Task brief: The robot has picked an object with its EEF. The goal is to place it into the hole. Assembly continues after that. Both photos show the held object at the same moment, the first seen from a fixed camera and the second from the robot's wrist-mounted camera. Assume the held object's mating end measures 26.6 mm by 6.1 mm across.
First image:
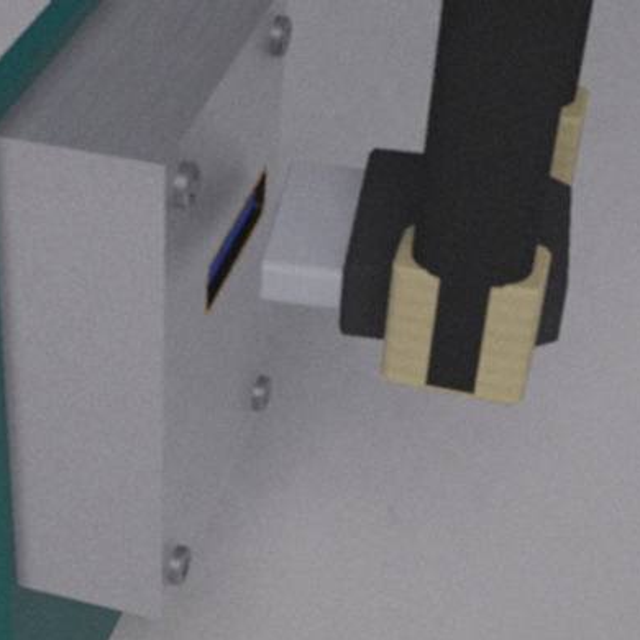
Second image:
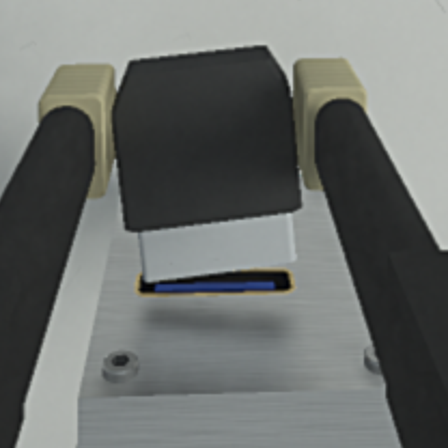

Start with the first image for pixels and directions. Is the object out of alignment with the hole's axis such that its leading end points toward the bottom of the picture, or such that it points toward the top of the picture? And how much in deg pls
4° down

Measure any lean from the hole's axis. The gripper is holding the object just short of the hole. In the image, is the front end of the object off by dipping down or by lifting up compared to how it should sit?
down

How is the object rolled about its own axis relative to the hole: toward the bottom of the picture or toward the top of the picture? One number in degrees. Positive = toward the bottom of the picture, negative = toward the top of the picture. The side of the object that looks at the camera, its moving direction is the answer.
0

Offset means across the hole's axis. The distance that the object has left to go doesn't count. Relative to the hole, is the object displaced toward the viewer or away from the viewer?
Toward the viewer

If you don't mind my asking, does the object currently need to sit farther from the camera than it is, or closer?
farther

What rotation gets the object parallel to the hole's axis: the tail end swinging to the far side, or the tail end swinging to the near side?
Near side

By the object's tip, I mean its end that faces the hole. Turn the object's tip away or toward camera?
away

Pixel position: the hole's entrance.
(237, 238)

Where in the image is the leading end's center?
(275, 228)

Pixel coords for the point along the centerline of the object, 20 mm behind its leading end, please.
(429, 245)

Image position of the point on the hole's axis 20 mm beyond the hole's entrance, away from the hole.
(385, 265)

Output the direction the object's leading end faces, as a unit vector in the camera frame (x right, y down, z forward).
[-0.98, -0.13, 0.17]

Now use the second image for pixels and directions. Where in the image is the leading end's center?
(219, 263)

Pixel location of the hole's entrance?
(215, 282)

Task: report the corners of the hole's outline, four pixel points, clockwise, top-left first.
(140, 272), (288, 270), (292, 291), (137, 294)

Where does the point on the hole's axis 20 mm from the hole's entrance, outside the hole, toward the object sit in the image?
(217, 175)

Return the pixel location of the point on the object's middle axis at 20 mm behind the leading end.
(208, 155)

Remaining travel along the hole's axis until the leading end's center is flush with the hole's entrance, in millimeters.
5.4 mm

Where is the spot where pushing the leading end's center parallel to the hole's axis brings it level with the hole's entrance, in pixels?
(219, 292)

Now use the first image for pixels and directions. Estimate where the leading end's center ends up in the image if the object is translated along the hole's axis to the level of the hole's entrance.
(236, 221)

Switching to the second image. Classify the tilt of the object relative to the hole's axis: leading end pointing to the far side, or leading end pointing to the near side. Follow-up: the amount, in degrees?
0°
